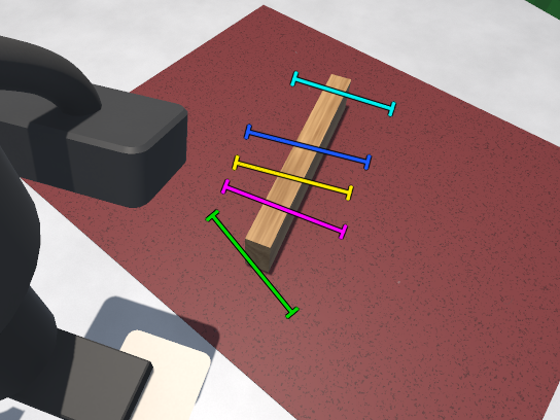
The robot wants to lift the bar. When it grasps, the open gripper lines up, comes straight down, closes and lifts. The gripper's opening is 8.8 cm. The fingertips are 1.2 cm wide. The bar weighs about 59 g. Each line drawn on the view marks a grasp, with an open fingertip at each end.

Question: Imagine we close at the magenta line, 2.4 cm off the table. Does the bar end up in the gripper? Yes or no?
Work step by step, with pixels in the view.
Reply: Open fingertips: (225, 186) and (343, 231)
Way in: clear.
The fingers overlap it by 0.8 cm from their tips.
Width at the pads: 1.7 cm
Once gripped, the pads press on it head-on.
Weight: about 59 g
Center of mass: (303, 162), 5.2 cm horizontally from the middle of where it's gripped
The pads can hold that.
Answer: Yes
